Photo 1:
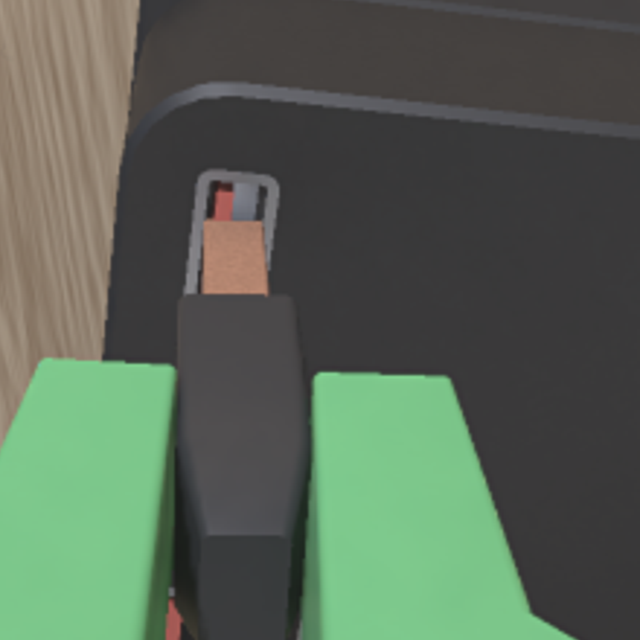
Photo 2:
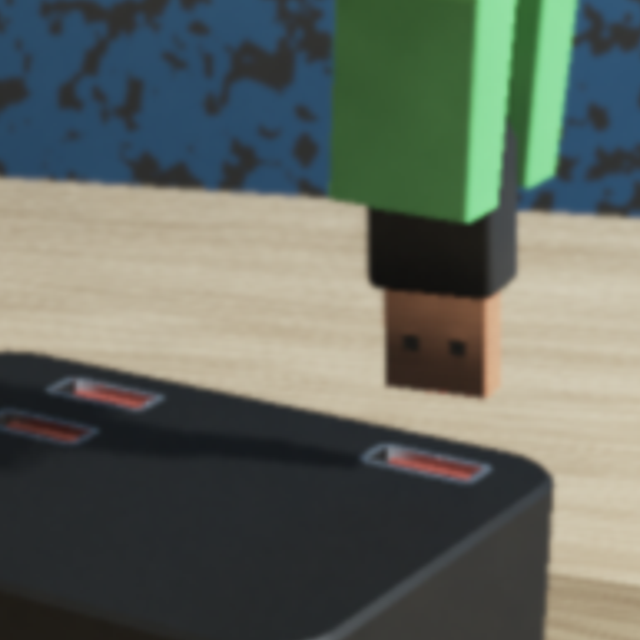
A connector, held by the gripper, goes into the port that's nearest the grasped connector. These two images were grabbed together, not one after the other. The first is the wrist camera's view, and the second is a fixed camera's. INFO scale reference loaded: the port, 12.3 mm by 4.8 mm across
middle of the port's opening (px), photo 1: (230, 250)
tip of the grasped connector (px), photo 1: (230, 288)
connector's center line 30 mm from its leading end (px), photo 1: (241, 548)
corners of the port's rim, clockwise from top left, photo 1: (209, 179), (268, 185), (250, 317), (193, 311)
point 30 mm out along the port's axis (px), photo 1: (225, 463)
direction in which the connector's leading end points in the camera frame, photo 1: [-0.06, -0.38, 0.92]
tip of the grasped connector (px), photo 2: (442, 387)
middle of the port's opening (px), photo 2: (425, 463)
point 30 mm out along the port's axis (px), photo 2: (436, 206)
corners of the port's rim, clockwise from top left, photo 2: (366, 459), (386, 446), (484, 468), (465, 480)
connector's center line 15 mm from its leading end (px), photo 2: (441, 258)
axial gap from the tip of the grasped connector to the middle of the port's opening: 9 mm
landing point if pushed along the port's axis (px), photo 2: (438, 466)
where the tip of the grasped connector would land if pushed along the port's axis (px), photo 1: (231, 231)
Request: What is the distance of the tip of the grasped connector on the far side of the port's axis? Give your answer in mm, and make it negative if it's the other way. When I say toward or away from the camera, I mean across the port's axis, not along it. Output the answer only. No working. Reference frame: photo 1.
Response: -2
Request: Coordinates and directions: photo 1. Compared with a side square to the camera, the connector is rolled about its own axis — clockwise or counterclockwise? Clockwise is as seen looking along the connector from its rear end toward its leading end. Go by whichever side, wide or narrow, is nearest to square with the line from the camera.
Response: clockwise
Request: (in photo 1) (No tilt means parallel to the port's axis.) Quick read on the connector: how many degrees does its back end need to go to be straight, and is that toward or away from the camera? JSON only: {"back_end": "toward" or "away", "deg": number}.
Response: {"back_end": "toward", "deg": 3}
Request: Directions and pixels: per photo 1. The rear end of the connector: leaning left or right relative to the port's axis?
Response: right
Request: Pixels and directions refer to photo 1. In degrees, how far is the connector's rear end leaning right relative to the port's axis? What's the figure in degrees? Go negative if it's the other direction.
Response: 2
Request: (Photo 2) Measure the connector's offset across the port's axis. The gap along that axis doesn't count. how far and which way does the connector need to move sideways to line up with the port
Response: 2 mm left
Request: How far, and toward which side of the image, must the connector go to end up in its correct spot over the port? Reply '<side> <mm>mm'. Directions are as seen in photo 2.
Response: left 2mm
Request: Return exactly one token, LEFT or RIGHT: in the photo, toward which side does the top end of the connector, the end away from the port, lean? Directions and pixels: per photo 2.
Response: LEFT
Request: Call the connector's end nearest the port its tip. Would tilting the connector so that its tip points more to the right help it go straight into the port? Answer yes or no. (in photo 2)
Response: no
